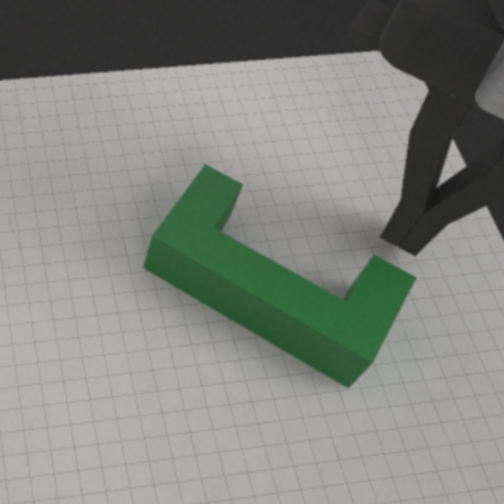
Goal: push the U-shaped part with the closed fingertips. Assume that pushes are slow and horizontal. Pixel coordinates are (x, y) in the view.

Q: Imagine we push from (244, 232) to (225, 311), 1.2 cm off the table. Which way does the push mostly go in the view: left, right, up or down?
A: down

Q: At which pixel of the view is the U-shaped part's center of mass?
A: (268, 281)

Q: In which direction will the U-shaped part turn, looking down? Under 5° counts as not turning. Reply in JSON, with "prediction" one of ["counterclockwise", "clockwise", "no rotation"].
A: {"prediction": "counterclockwise"}
